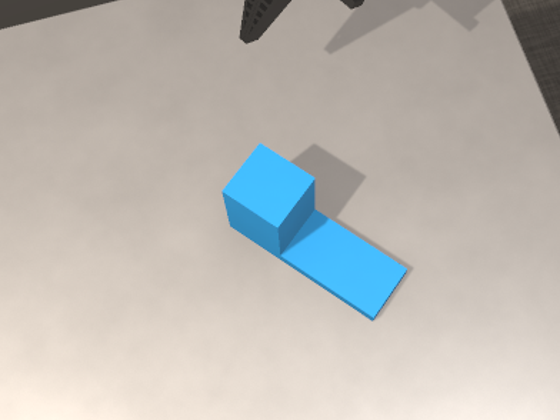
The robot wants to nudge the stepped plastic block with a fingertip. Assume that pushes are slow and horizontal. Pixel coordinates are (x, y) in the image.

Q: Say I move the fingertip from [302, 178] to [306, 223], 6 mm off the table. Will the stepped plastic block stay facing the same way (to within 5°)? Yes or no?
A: No
